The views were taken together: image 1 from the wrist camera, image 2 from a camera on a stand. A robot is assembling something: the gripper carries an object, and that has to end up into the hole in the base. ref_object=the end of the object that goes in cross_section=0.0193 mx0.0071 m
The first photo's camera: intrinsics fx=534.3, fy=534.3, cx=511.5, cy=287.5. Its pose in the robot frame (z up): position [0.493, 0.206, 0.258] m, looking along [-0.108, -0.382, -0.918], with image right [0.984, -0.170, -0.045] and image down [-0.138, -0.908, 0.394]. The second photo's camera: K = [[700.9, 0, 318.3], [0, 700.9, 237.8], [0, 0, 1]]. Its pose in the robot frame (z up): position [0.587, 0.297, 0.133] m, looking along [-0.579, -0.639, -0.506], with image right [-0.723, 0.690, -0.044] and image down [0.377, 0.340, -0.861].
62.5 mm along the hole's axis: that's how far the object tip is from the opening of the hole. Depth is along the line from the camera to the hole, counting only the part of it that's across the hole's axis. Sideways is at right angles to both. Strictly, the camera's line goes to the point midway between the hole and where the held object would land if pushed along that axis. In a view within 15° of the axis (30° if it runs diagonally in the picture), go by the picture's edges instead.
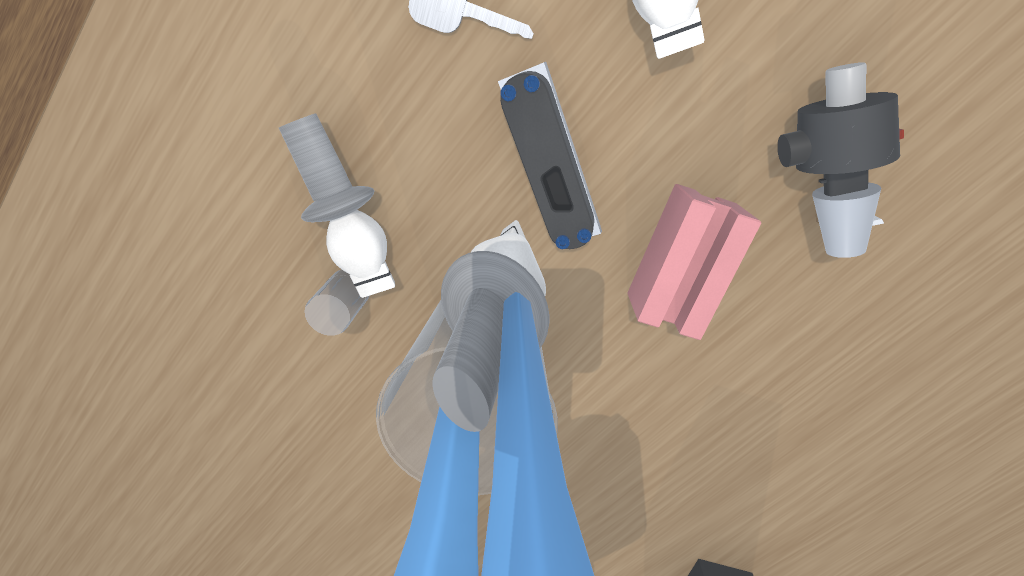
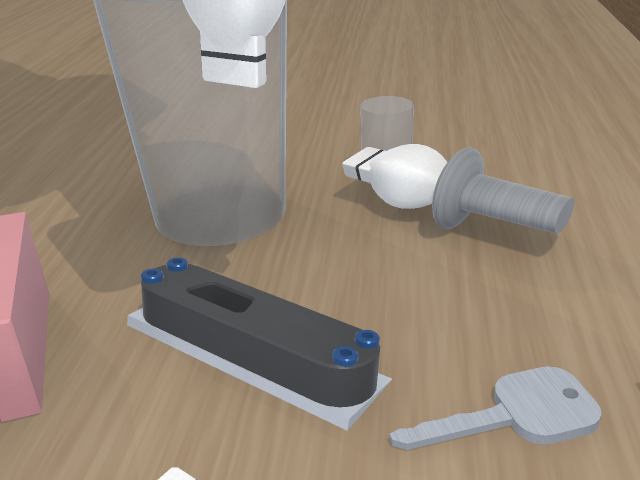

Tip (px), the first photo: (519, 245)
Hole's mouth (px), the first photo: (556, 191)
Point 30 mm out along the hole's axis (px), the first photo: (548, 211)
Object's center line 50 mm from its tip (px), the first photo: (492, 315)
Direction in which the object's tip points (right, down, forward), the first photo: [0.16, -0.46, 0.87]
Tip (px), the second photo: (237, 82)
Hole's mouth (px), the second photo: (222, 295)
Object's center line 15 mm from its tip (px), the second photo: (234, 24)
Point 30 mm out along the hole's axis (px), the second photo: (221, 201)
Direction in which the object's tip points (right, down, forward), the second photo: [-0.01, 0.92, 0.39]
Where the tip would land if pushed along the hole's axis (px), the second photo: (238, 286)
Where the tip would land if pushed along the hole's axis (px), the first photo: (541, 196)

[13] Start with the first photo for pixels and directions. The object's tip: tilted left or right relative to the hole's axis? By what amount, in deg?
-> Left, 2°

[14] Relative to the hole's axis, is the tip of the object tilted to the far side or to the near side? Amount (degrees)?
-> Near side, 1°

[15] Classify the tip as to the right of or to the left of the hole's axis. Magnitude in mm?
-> Left, 5 mm

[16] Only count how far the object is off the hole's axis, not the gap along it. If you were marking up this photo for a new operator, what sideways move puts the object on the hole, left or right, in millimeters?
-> Right, 5 mm

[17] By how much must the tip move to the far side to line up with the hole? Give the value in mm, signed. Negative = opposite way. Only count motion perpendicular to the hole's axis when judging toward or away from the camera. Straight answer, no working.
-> -5

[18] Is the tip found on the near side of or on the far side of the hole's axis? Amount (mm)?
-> Far side, 5 mm

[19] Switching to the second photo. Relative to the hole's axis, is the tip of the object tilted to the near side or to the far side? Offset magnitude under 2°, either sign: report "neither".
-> neither
